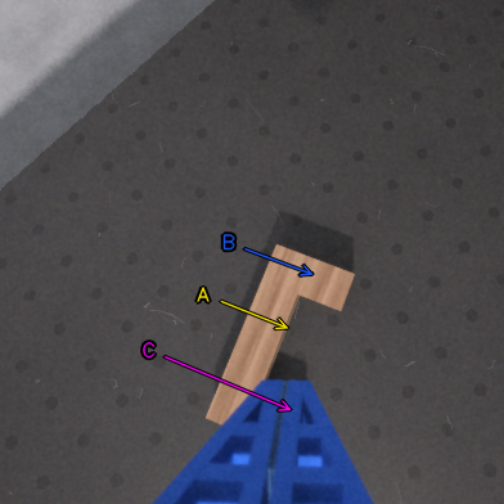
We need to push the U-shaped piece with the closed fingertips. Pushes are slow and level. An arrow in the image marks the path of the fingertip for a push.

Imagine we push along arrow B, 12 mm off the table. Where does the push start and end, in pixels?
From [244, 248] to [311, 273]

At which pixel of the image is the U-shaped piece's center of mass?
[276, 339]

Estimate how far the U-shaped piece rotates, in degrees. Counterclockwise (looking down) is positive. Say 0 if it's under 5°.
-27
